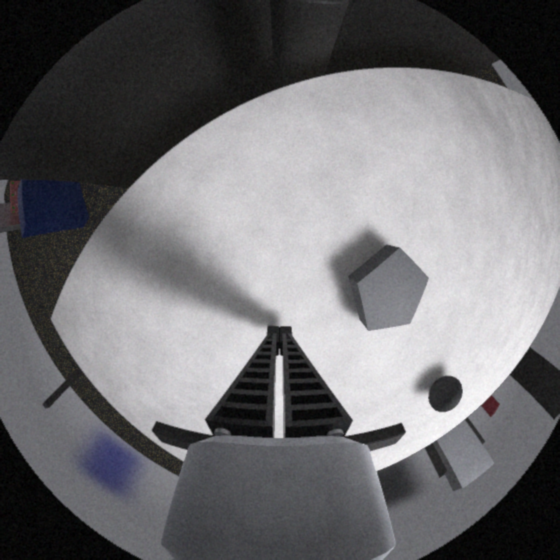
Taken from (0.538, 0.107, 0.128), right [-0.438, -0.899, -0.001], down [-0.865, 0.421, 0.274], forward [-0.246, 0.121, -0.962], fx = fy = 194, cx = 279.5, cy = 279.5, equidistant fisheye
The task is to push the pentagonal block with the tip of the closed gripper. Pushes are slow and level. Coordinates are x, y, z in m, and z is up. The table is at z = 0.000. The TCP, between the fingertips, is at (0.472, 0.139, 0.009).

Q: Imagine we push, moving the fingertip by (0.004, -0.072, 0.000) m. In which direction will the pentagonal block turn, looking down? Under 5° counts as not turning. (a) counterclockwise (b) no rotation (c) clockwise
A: c

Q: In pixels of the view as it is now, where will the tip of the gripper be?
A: (370, 284)
